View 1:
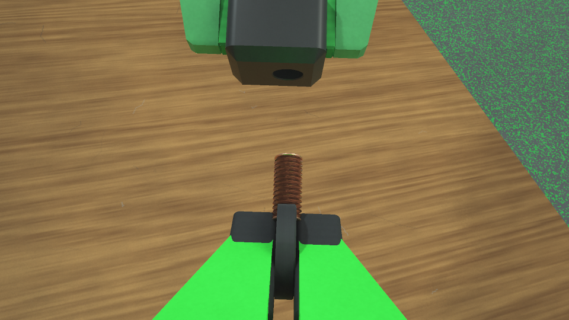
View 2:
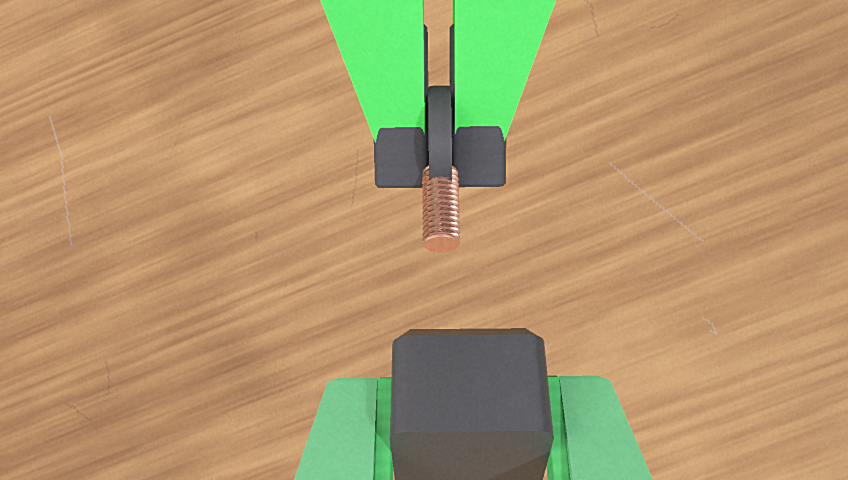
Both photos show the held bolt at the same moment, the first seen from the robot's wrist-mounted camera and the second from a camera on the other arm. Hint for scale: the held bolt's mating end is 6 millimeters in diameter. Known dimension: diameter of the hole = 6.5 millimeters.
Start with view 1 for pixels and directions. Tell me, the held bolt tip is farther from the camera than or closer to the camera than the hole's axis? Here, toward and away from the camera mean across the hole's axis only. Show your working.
View 1: leading end at (288, 157), hole at (287, 74)
View 2: leading end at (441, 244), hole at (448, 354)
Let g be the gap along the axis, d the offset away from view 1's camera, and s the offset to the right in view 1
s ≈ 0.8 mm
In view 1 it looks 16.8 mm out along the axis: 0.94 g + 0.34 d = 16.8
In view 2 it looks 16.8 mm out along the axis: 0.88 g - 0.48 d + 0.01 s = 16.8
Solving: g = 18.4 mm, d = -1.3 mm
So: Closer

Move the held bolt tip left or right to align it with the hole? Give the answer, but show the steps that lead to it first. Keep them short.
Leading end at (288, 157), hole at (287, 74)
Gap along the axis ≈ 18.4 mm
Pushed straight in, it lands at (291, 72)
Its miss has a component of 3.6 px right
Scale that way ≈ 4.67 px/mm
Offset = 3.6 / 4.67 = 0.8 mm
So: Left

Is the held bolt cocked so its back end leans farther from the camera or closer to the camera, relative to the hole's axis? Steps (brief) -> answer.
If it were straight, the held bolt would be seen about 79° from end-on
It's seen about 70° from end-on
Its back end leans 79 - 70 = 9° closer to the camera, so its leading end points farther from the camera
So: Closer
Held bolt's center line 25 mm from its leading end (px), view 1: (284, 281)
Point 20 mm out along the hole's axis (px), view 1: (284, 166)
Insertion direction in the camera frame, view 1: [0.03, -0.98, 0.18]
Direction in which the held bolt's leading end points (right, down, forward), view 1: [0.03, -0.94, 0.34]
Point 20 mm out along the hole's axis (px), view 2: (446, 242)
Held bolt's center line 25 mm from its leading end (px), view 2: (439, 113)
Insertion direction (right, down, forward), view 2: [0.00, 0.80, -0.60]
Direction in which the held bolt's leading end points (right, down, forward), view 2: [0.00, 0.89, -0.46]
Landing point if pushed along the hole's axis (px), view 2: (443, 348)
